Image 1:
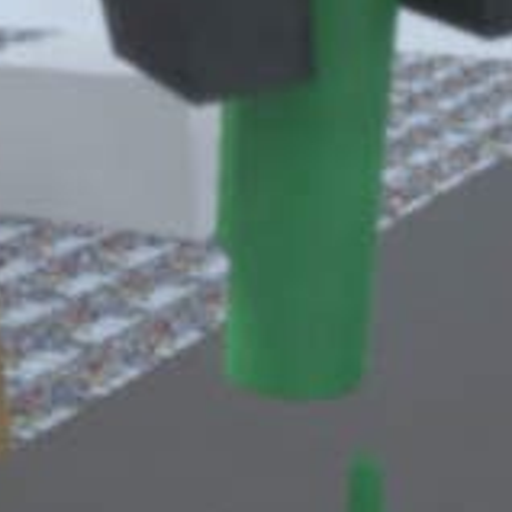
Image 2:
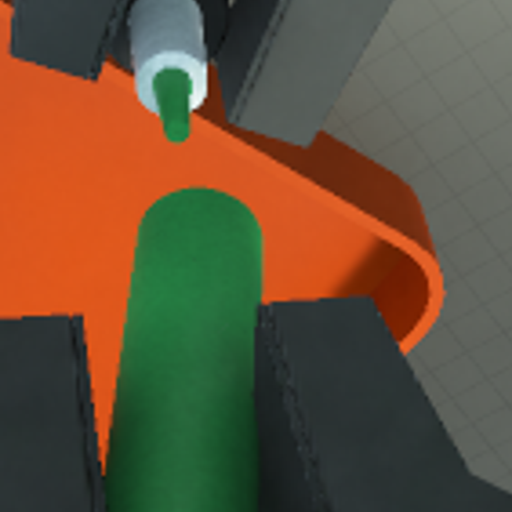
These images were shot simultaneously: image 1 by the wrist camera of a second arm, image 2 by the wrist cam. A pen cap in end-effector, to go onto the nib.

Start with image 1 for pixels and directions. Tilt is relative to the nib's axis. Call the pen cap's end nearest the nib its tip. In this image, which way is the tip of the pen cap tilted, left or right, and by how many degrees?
Left, 5 degrees
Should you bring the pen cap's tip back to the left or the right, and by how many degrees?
The right, 5°
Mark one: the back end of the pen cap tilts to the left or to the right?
right
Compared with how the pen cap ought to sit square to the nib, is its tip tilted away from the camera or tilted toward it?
Toward it
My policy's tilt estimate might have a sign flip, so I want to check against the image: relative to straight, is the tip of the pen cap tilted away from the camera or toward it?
The tip is tilted toward the camera.
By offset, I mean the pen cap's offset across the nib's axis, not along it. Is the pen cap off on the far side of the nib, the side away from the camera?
Yes
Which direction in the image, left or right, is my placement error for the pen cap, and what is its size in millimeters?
Left, 5.8 mm
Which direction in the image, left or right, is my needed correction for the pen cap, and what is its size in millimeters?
Right, 5.8 mm
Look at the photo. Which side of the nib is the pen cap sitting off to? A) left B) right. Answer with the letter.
A
